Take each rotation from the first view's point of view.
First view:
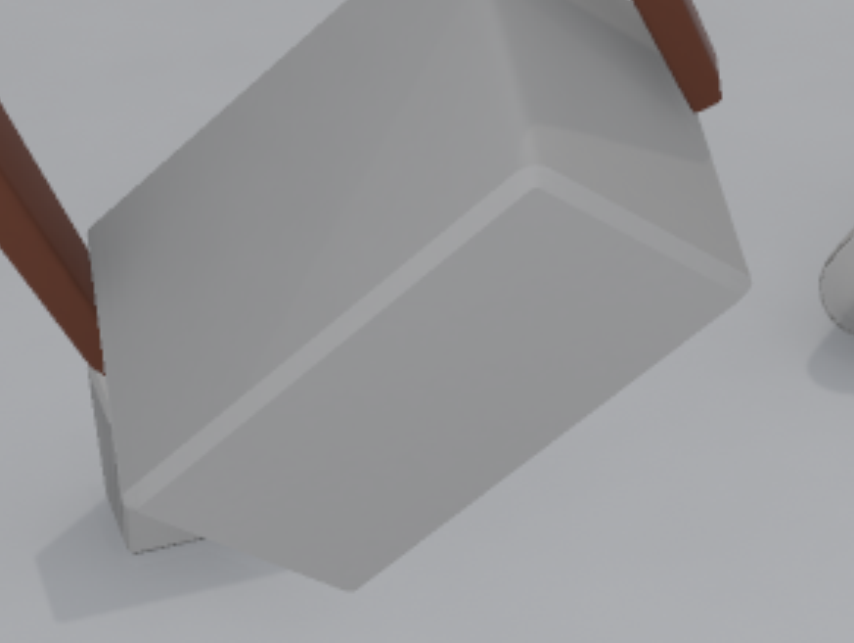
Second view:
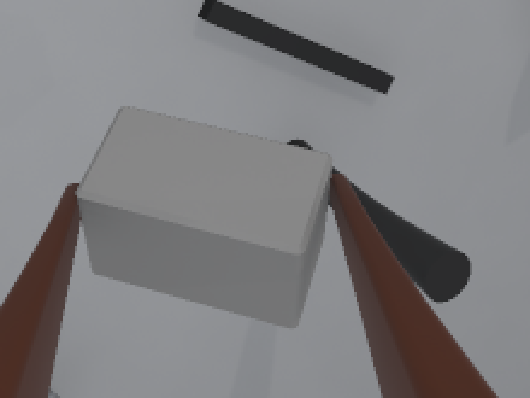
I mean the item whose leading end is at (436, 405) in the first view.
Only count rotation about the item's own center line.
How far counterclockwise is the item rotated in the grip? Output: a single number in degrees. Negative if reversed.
20
